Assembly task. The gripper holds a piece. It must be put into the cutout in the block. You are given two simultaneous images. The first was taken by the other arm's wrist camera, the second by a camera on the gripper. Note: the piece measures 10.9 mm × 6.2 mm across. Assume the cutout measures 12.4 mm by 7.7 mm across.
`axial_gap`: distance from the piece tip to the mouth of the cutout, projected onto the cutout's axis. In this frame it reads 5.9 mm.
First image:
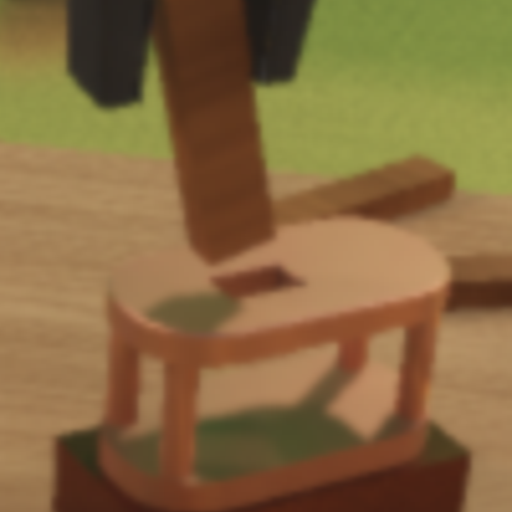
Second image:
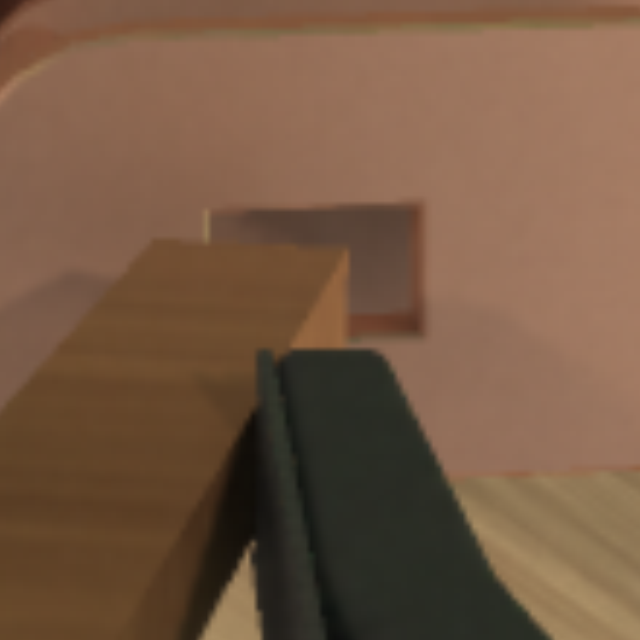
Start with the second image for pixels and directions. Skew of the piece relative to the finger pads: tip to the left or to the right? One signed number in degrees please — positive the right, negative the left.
14
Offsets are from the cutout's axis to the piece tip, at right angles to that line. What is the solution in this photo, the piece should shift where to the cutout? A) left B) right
B
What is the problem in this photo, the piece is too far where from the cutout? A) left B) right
A
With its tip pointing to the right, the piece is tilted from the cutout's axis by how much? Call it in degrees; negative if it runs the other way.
14
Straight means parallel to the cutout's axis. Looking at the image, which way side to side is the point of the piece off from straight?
Right
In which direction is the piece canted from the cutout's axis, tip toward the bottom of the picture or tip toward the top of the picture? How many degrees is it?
1° up
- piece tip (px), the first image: x=233, y=246
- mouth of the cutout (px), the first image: x=256, y=280
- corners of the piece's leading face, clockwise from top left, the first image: x=196, y=252, x=253, y=227, x=270, y=241, x=212, y=266
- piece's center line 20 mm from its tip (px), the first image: x=213, y=125
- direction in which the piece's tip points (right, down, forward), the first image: [0.16, 0.75, 0.64]
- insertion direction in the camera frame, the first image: [-0.06, 0.84, 0.54]
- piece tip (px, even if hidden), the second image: x=252, y=294
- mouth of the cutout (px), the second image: x=315, y=274
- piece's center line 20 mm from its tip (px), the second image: x=179, y=400
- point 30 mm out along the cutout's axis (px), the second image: x=376, y=429
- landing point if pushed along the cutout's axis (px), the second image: x=244, y=268
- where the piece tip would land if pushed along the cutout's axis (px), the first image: x=230, y=284
